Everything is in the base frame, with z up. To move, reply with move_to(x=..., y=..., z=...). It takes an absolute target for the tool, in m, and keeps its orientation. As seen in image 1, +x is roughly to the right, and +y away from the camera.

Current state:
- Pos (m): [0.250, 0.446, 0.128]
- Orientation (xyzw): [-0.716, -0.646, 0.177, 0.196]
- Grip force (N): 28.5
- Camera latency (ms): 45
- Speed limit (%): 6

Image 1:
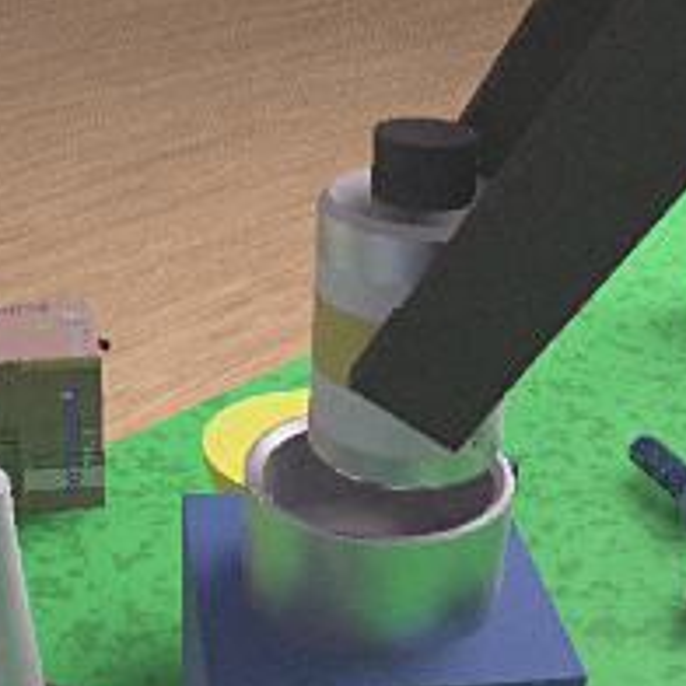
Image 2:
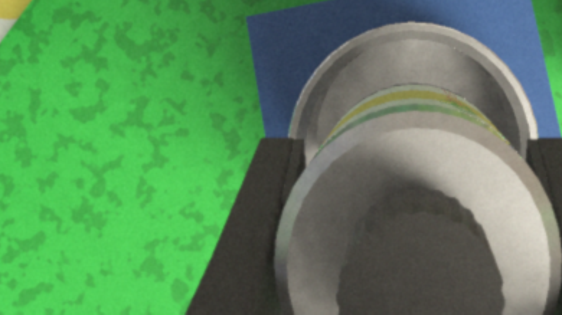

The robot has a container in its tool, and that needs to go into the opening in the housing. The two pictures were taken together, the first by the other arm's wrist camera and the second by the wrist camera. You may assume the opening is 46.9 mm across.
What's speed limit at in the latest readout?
6%

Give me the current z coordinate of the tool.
0.128 m
